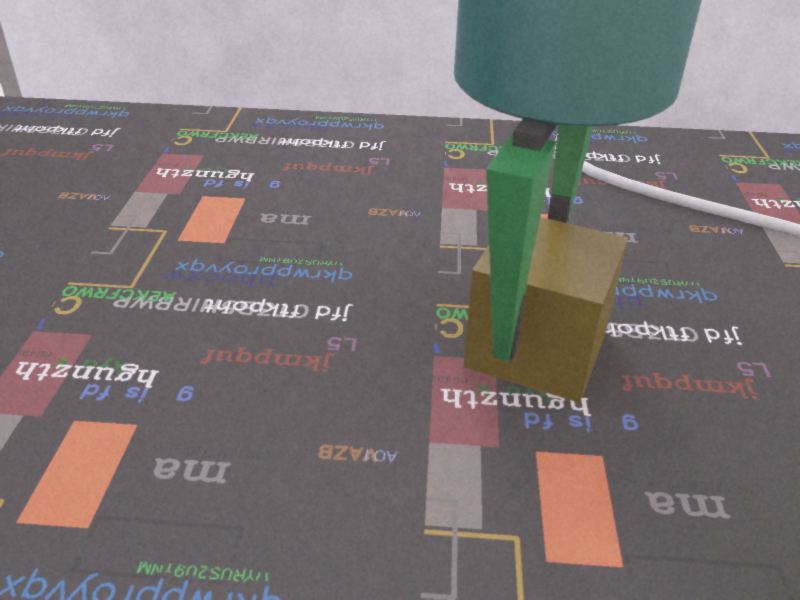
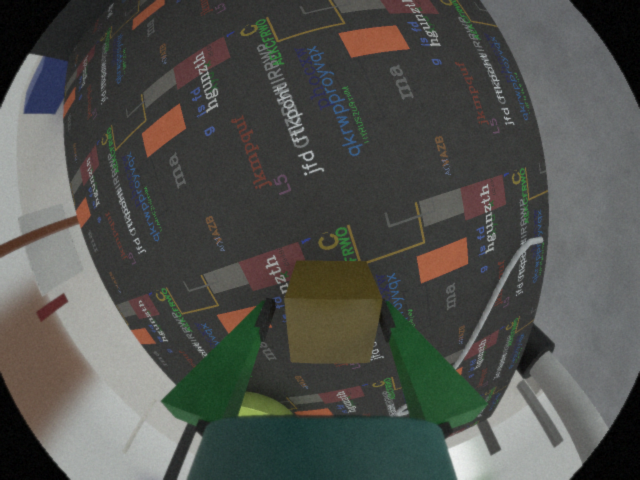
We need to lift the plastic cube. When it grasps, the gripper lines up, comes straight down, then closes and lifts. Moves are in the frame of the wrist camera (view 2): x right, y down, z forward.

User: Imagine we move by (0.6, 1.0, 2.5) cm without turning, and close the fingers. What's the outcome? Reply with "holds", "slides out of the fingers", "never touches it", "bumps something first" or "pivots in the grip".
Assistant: holds

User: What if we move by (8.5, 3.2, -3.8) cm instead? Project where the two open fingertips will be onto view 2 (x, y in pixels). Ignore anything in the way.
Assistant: (409, 367) and (493, 347)
